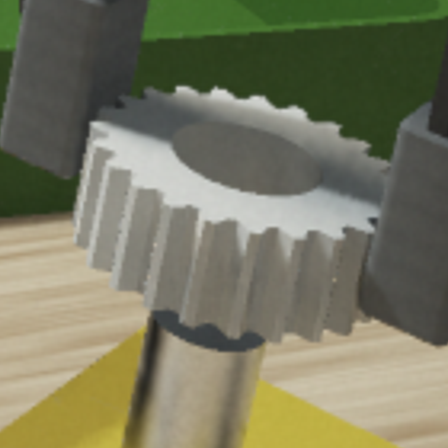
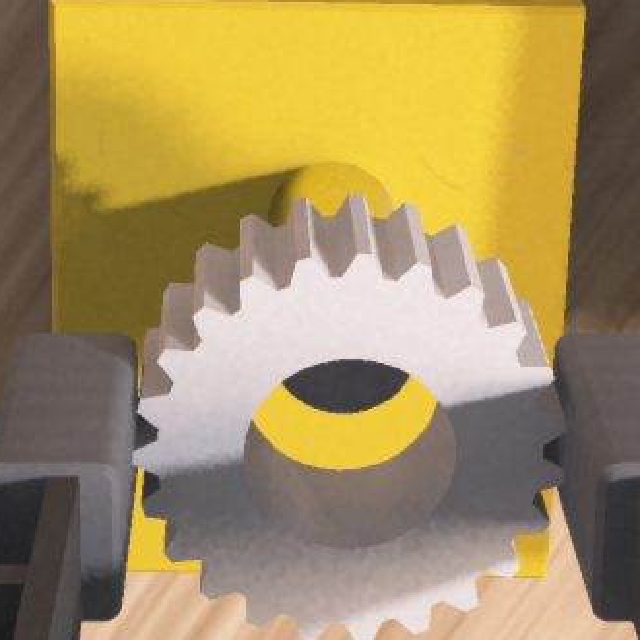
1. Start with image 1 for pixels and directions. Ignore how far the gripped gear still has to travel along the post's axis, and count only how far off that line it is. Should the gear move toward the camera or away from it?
away
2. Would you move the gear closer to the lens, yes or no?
No
